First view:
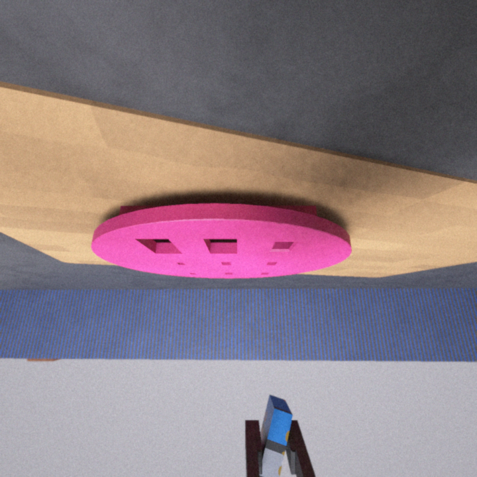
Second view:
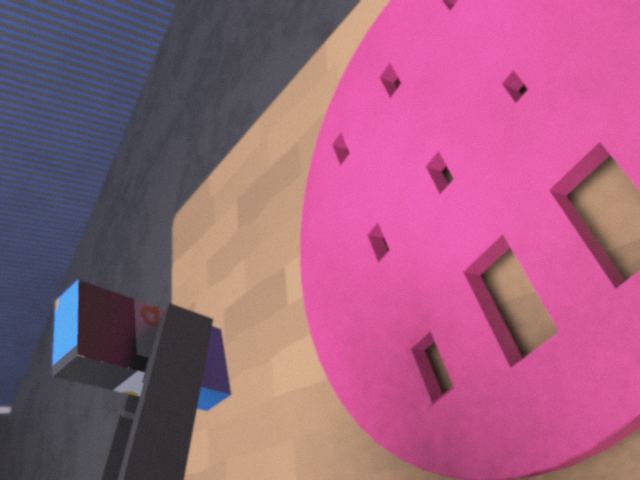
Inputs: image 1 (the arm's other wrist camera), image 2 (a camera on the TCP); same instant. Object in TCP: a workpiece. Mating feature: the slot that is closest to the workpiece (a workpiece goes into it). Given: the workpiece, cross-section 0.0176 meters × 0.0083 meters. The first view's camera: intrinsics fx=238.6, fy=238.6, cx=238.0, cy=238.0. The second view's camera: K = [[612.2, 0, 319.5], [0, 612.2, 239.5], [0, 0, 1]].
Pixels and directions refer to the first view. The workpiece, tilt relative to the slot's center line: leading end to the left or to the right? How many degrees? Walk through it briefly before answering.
Leading end at (280, 403)
20 mm back along its center line: (269, 452)
If it were straight, that would be at (282, 455)
The difference has a component of 13.3 px to the left
At about 2.26 px/mm, that's 13.3 / 2.26 = 5.9 mm
Its back end leans asin(5.9 / 20) = 17° that way, so its leading end points to the right
Answer: 17° right
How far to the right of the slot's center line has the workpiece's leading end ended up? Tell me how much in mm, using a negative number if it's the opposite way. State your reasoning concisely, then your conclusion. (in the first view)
Leading end at (280, 403), slot at (283, 247)
Gap along the axis ≈ 79.3 mm
Pushed straight in, it lands at (273, 242)
Its miss has a component of 9.7 px to the left
Scale that way ≈ 1.72 px/mm
Offset = 9.7 / 1.72 = 5.6 mm
Answer: -5.6
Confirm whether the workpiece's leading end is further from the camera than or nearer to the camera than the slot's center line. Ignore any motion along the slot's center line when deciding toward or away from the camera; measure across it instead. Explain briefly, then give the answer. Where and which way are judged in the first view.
The first view: leading end at (280, 403), slot at (283, 247)
The second view: leading end at (214, 369), slot at (427, 366)
Let g be the gap along the axis, d the offset away from the first view's camera, and s the offset to the right in the first view
s ≈ -5.7 mm
In the first view it looks 73.7 mm out along the axis: 0.97 g + 0.26 d + 0.01 s = 73.7
In the second view it looks 4.3 mm across the axis (down is positive): -0.73 d + 0.69 s = 4.3
Solving: g = 79.1 mm, d = -11.3 mm
Answer: nearer
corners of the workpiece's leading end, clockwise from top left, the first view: (269, 394), (285, 399), (292, 414), (274, 408)
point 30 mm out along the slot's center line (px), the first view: (285, 297)
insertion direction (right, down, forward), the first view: [0.00, -0.96, 0.29]
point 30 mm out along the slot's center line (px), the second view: (353, 360)
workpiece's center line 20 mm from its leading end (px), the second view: (143, 348)
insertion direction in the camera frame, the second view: [0.83, 0.17, 0.53]
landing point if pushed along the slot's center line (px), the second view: (454, 382)
